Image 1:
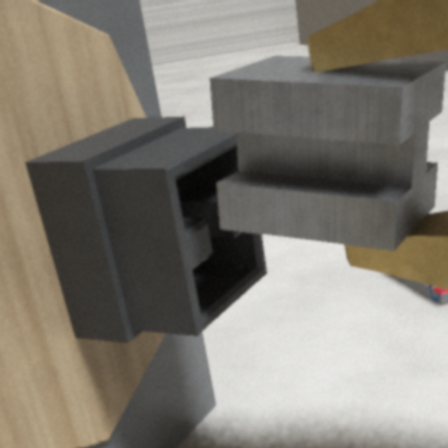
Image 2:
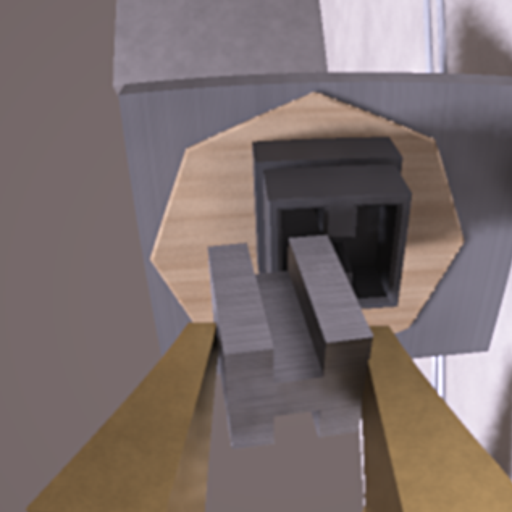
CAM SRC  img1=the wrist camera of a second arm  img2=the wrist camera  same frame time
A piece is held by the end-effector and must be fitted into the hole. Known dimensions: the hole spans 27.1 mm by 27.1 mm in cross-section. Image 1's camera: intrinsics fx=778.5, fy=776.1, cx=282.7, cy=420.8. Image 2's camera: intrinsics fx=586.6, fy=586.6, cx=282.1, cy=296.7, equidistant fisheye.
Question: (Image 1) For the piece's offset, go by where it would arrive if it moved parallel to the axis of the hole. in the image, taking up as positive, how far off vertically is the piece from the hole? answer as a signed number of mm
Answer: +16.5 mm

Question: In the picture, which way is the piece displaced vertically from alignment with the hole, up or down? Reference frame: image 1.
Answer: Up

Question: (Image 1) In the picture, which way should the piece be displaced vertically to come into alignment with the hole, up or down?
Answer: Down

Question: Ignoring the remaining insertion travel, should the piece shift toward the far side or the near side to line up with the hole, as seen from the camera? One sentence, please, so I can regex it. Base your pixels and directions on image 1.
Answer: It should shift toward the far side.

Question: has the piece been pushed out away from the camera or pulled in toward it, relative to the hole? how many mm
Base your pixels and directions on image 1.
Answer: pulled in toward the camera, 6.0 mm

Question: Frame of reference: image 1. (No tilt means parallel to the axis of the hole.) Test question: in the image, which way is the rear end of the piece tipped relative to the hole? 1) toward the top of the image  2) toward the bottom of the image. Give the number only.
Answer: 2

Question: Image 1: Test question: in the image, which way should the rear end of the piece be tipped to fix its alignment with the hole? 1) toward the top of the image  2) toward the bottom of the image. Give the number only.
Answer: 1
